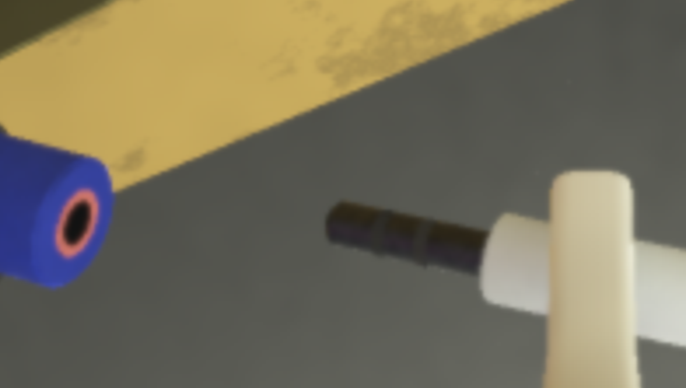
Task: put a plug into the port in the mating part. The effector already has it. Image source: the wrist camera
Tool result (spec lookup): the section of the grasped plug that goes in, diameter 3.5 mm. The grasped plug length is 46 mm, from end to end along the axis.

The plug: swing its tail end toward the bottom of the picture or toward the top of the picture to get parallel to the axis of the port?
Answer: down
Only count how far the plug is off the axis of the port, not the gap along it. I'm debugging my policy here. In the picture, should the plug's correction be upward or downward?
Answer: Downward
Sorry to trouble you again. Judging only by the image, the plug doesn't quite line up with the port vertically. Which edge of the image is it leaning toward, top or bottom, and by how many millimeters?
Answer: Top, 5.1 mm
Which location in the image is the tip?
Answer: (332, 222)
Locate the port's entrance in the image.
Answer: (77, 222)
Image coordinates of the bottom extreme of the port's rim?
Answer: (69, 246)
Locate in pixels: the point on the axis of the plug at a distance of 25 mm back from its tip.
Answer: (639, 288)
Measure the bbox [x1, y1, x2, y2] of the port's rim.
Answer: [62, 199, 91, 246]
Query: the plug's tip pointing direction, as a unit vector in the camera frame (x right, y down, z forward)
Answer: [-0.94, -0.11, 0.33]
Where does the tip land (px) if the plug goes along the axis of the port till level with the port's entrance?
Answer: (89, 157)
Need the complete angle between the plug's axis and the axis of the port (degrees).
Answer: 3°
